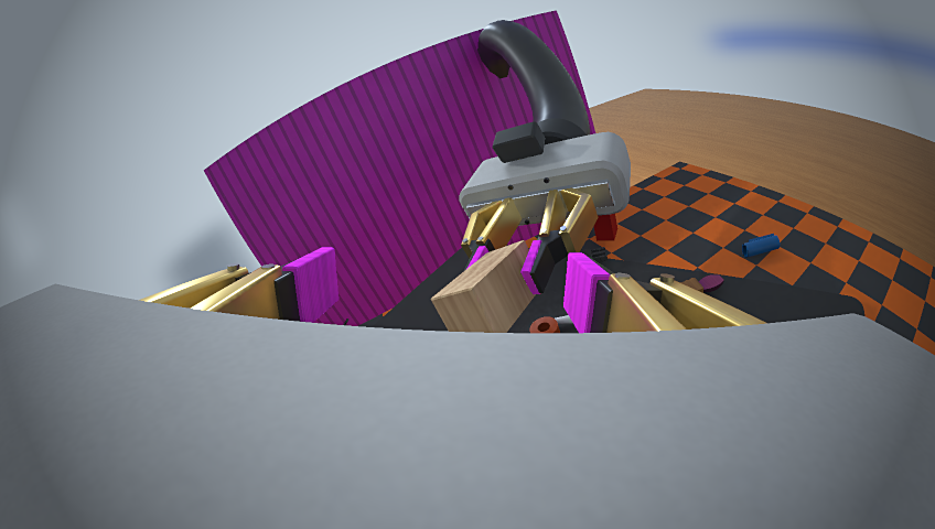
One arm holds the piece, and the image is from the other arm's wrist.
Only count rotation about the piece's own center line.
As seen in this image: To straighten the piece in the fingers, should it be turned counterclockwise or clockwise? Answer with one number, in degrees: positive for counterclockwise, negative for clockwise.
-12

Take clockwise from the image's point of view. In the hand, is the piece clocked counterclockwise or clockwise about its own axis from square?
Counterclockwise

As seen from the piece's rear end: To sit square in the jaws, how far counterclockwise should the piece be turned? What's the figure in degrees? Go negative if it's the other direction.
12

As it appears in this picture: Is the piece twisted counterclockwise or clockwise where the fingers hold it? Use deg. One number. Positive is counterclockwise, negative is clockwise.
12
